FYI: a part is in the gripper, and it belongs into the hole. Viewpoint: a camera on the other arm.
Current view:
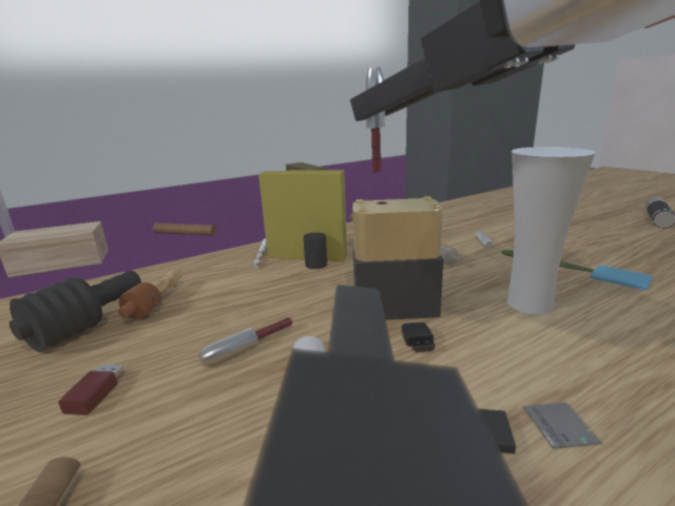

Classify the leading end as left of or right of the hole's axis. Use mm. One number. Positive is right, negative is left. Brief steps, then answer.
Leading end at x=376, y=172, hole at x=381, y=203
Gap along the axis ≈ 22.2 mm
Pushed straight in, it lands at x=377, y=203
Its miss has a component of 4.7 px left
Scale that way ≈ 1.4 px/mm
Offset = 4.7 / 1.4 = 3.4 mm
=> -3.4

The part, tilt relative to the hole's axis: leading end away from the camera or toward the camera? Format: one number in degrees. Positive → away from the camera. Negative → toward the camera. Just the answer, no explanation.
0

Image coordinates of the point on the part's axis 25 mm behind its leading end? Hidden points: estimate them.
x=375, y=134

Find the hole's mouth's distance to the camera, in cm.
29.0 cm
